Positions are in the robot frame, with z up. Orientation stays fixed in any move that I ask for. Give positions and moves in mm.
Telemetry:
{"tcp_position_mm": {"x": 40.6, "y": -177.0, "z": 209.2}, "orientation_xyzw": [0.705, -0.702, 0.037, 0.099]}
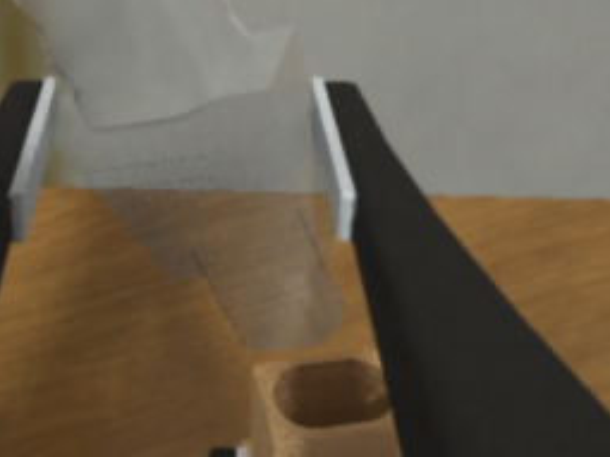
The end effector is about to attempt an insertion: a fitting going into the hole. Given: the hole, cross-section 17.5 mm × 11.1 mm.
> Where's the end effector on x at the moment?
40.6 mm
